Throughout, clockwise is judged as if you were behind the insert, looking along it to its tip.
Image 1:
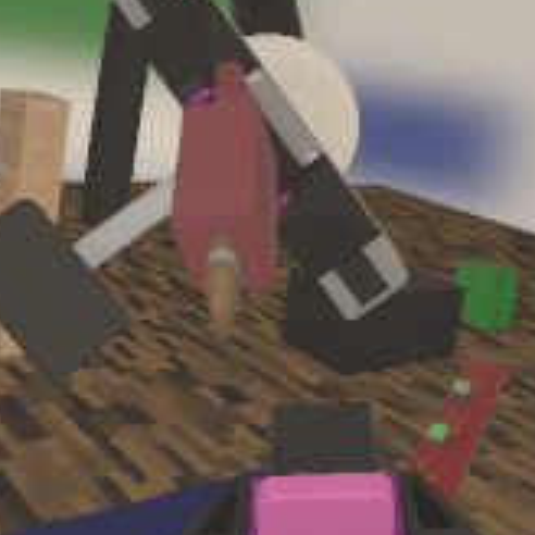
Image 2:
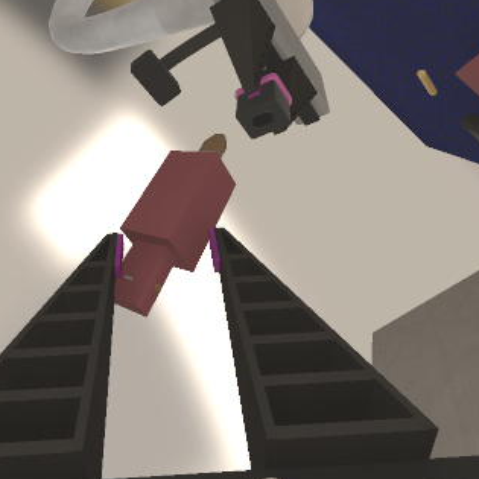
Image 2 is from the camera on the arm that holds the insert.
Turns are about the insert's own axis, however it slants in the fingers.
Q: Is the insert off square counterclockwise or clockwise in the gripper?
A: Counterclockwise
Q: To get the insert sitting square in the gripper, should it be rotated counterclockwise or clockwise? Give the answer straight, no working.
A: Clockwise
